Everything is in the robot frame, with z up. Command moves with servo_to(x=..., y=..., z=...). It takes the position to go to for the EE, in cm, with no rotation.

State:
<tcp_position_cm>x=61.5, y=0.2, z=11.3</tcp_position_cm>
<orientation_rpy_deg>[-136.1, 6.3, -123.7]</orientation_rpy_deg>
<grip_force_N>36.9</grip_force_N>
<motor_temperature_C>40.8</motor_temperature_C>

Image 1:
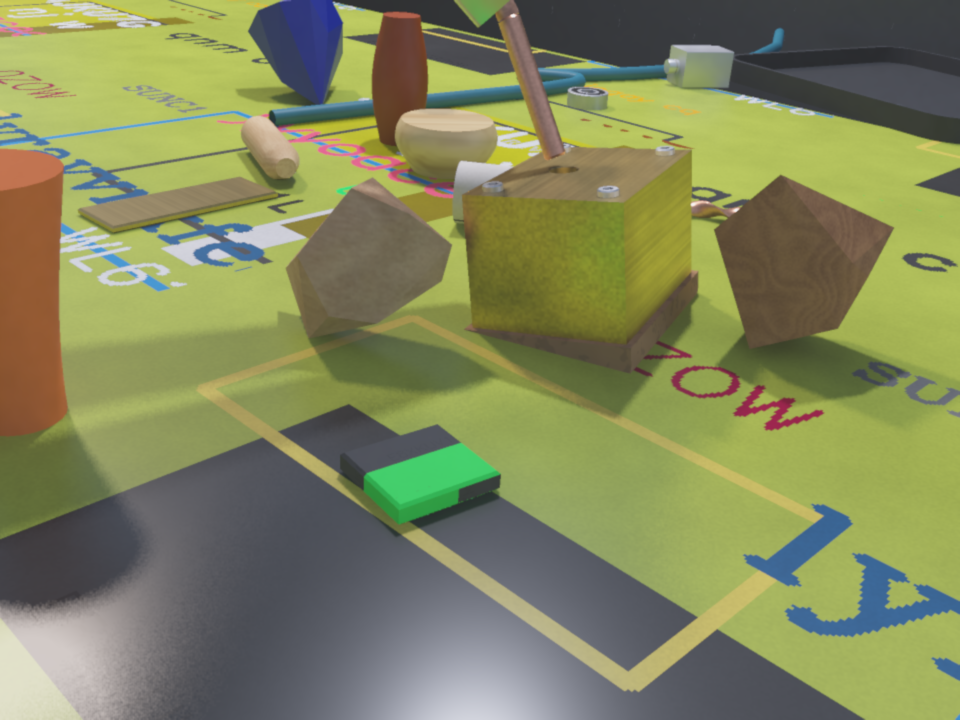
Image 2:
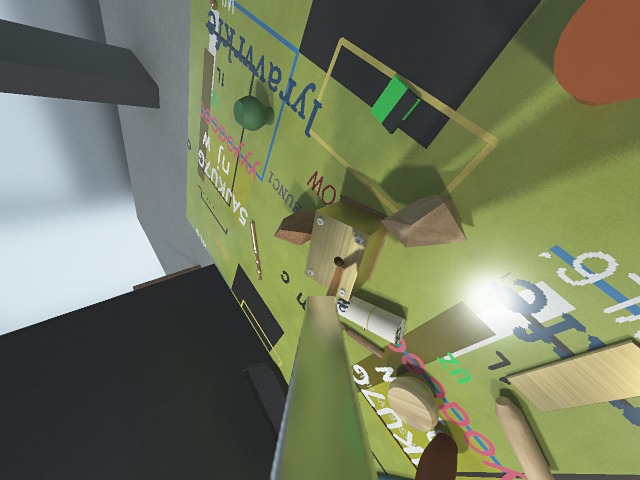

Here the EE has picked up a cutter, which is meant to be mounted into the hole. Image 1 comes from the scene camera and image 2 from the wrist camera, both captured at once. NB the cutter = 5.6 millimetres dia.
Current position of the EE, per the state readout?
x=61.5, y=0.2, z=11.3
